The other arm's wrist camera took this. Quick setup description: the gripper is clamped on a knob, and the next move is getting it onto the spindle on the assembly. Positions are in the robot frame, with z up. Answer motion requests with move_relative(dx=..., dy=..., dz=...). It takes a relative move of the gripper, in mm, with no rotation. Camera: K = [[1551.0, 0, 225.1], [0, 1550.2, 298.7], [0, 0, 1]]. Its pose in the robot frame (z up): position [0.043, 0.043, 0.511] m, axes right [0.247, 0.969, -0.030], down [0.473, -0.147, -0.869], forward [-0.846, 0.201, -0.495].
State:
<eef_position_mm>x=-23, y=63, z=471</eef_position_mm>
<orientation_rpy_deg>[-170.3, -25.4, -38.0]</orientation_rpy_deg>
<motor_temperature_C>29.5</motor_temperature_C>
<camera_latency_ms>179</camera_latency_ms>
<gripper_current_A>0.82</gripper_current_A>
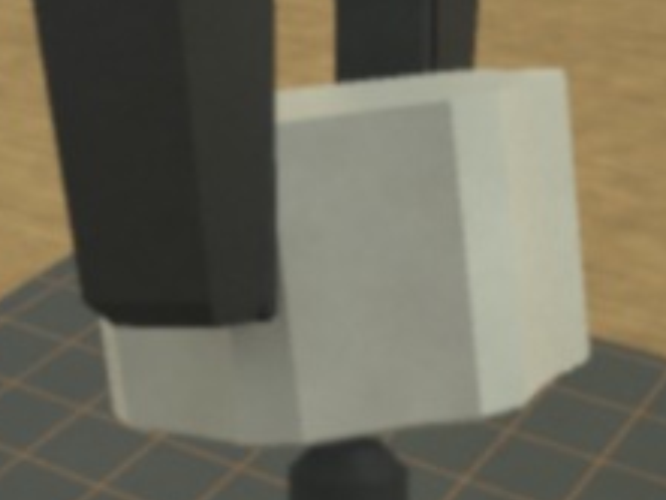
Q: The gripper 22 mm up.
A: move_relative(dx=0, dy=0, dz=22)

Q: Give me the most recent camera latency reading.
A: 179 ms

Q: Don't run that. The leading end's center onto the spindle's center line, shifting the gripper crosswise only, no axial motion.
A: move_relative(dx=0, dy=0, dz=0)
